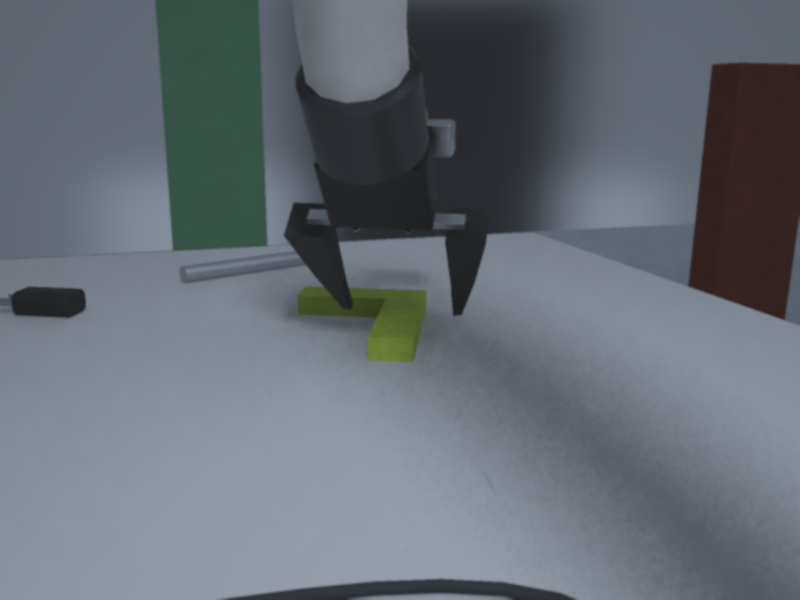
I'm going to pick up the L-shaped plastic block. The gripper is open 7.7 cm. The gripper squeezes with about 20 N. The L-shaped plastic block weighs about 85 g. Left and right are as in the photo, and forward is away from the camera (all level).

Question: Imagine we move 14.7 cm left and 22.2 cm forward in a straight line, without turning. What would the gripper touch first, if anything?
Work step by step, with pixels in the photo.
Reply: Path of the gripper's tip: (402, 309) to (258, 250)
Height above the table: 1.4 cm to 1.4 cm
After 2.4 cm, a finger hits the L-shaped plastic block at (331, 296).
Answer: The L-shaped plastic block
